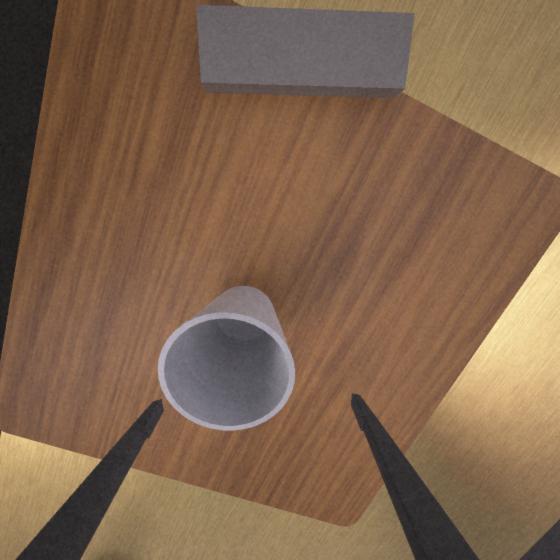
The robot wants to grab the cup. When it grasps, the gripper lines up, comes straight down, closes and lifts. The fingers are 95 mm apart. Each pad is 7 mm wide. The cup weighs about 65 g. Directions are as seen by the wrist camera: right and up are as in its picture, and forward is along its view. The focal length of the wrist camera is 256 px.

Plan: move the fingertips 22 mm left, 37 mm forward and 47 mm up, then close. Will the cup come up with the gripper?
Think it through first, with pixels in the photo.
Open fingertips: (155, 304) and (302, 300)
Their height above the table: 60 mm
Way in: clear.
The fingers overlap it by 28 mm from their tips.
They meet a corner or a slope.
That's too steep for friction to hold.
Answer: No

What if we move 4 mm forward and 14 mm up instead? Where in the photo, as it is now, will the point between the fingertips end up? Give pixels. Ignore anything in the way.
(258, 372)

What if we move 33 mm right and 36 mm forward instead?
(313, 375)

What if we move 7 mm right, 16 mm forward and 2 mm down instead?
(271, 391)

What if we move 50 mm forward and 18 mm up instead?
(263, 342)
